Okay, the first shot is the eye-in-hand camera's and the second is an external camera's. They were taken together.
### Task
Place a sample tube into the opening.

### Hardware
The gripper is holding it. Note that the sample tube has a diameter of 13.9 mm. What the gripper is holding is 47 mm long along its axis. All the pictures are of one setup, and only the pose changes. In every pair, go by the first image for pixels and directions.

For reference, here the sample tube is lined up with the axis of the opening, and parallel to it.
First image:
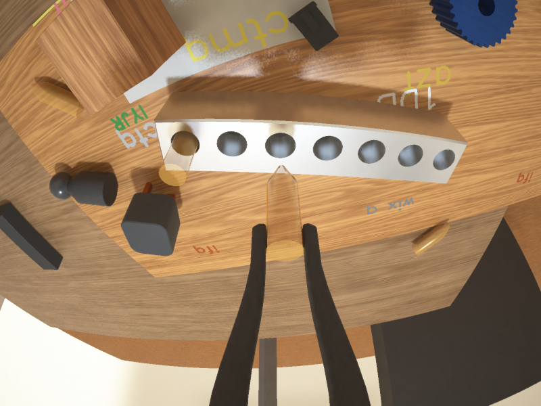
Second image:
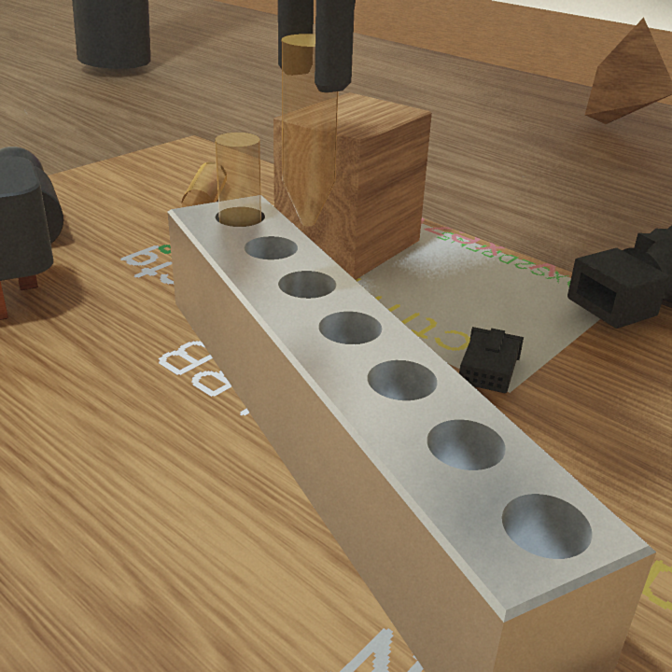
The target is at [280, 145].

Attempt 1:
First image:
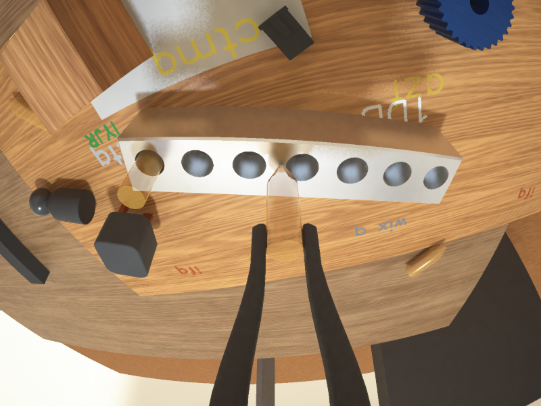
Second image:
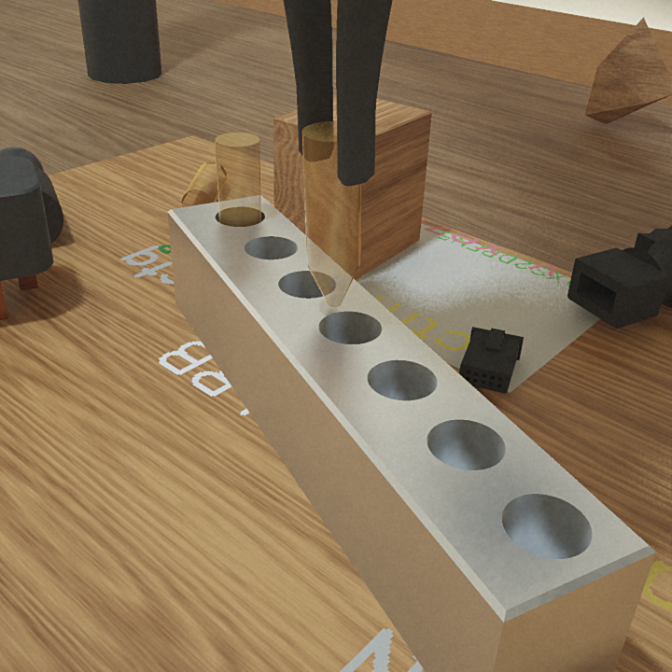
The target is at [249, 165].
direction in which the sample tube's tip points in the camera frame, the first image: [0.00, -0.72, 0.69]
